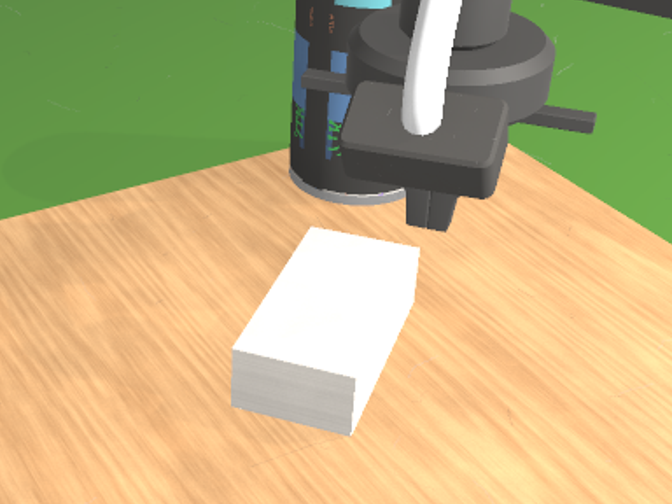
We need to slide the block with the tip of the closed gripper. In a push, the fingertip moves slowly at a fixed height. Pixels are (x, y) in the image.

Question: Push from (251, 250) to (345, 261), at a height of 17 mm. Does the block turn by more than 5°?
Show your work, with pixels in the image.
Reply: In the image, it goes mostly right.
The center of mass is at (329, 323). Projected to the push's height, it's at (329, 317).
The push's line passes above the center of mass.
Pushing right, above the center of mass, turns it clockwise.
Answer: Yes
